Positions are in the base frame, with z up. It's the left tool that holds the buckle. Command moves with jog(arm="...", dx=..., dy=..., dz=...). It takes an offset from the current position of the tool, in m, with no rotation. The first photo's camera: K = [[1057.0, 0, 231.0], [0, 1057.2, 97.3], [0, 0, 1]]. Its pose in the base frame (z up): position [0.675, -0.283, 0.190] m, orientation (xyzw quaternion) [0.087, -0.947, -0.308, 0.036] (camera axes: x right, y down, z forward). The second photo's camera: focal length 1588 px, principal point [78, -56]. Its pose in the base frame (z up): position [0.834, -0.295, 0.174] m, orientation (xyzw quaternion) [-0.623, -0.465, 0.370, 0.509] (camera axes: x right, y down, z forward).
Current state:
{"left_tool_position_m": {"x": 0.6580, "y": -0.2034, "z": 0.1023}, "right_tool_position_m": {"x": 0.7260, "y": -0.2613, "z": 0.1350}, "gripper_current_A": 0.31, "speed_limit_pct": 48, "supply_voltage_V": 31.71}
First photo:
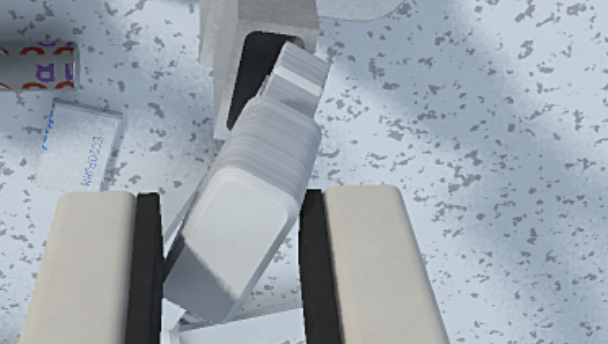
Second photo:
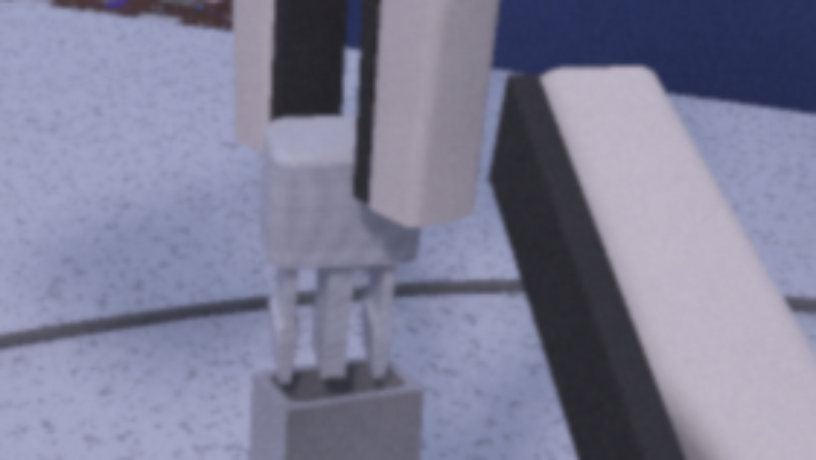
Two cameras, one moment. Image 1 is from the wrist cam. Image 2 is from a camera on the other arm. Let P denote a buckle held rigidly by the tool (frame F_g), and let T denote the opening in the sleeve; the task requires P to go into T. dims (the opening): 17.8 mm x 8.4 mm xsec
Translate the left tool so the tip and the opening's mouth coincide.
jog(arm="left", dx=0.0028, dy=0.0002, dz=-0.0014)
